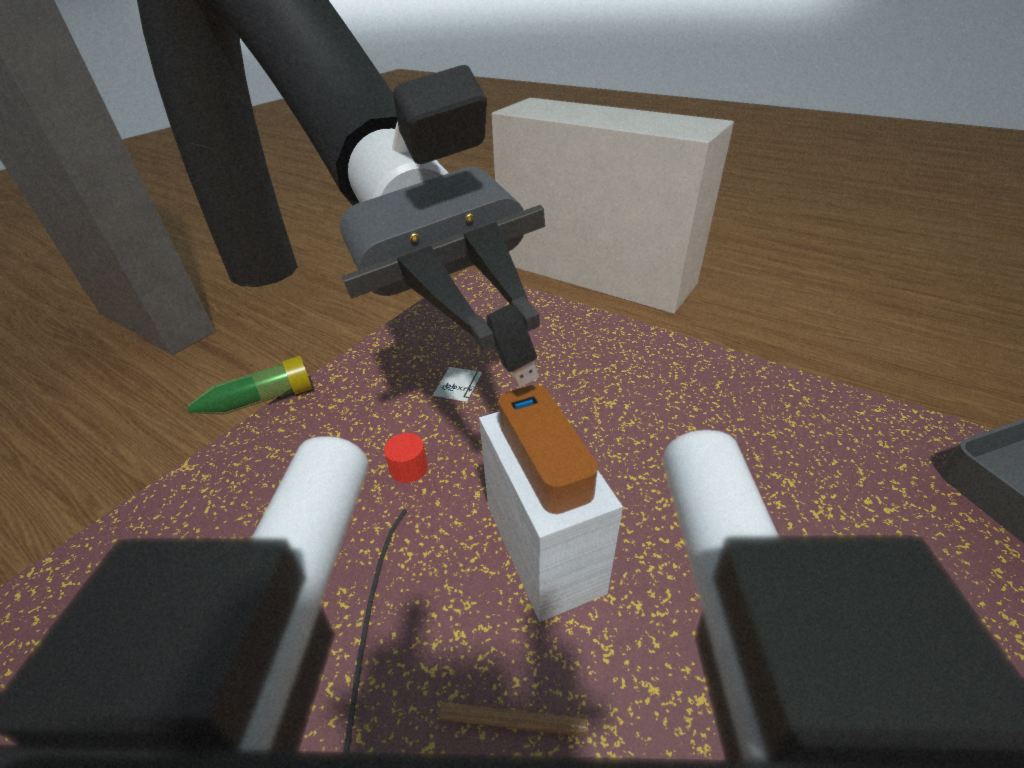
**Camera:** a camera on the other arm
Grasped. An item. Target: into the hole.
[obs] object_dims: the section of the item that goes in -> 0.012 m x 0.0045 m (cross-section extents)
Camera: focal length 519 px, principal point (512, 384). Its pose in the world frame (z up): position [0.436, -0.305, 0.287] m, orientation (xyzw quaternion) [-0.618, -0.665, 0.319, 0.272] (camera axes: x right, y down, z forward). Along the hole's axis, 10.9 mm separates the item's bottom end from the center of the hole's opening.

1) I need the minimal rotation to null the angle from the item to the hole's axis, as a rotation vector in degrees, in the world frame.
[-18, 6, 0]
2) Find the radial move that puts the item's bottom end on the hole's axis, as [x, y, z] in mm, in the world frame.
[4.9, -1.6, 0.0]
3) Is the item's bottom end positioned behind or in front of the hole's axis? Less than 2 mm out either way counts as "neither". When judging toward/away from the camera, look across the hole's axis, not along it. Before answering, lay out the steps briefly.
Bottom at (527, 381), hole at (524, 402)
Gap along the axis ≈ 10.9 mm
Pushed straight in, it lands at (528, 396)
Its miss has a component of 6.1 px away from the viewer
Scale that way ≈ 1.27 px/mm
Offset = 6.1 / 1.27 = 4.8 mm
=> behind
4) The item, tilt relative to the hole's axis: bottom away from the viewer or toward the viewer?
toward
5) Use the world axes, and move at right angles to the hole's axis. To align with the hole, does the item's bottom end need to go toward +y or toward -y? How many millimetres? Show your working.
Move to the right ≈ -2.0 mm, along [-0.08, 1.00, 0.00]
Move away from the viewer ≈ -4.8 mm, along [-1.00, -0.08, 0.00]
y: -2.0 × 1.0 + -4.8 × -0.08 = -1.6 mm
=> -y, 1.6 mm
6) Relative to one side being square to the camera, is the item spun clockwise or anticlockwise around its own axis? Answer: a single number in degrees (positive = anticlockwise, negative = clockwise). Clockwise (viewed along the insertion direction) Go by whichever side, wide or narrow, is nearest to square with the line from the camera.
+14
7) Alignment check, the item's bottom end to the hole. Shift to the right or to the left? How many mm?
left, 2.0 mm
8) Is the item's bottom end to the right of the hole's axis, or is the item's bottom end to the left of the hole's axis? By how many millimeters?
right, 2.0 mm
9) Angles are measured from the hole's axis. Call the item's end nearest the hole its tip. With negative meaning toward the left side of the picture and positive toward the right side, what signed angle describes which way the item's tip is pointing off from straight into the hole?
+17°
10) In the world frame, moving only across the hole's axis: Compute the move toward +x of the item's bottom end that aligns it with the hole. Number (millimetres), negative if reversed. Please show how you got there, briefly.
Move to the right ≈ -2.0 mm, along [-0.08, 1.00, 0.00]
Move away from the viewer ≈ -4.8 mm, along [-1.00, -0.08, 0.00]
x: -2.0 × -0.08 + -4.8 × -1.0 = 5.0 mm
=> +5.0
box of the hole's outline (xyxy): [511, 396, 537, 409]
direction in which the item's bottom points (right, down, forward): [0.33, 0.79, 0.51]
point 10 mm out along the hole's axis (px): (524, 388)
